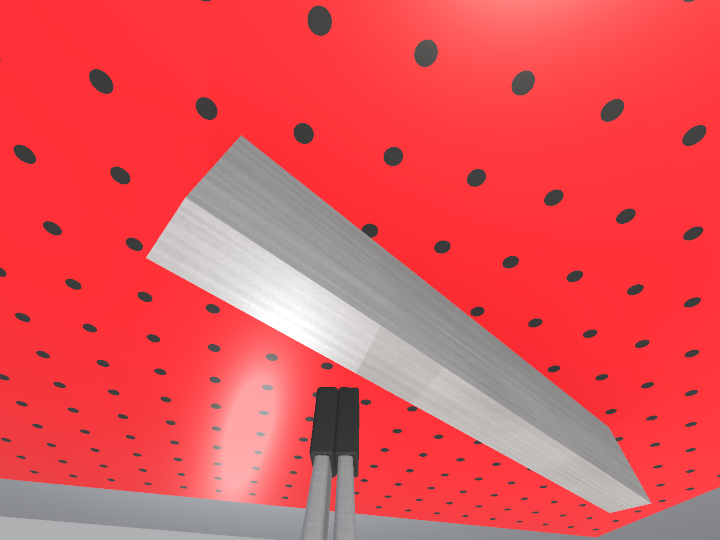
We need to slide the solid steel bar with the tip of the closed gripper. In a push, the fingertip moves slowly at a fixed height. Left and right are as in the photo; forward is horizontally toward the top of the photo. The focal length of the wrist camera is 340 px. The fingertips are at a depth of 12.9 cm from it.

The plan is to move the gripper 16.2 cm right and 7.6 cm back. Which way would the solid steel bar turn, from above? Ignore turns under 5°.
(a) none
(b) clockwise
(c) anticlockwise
a
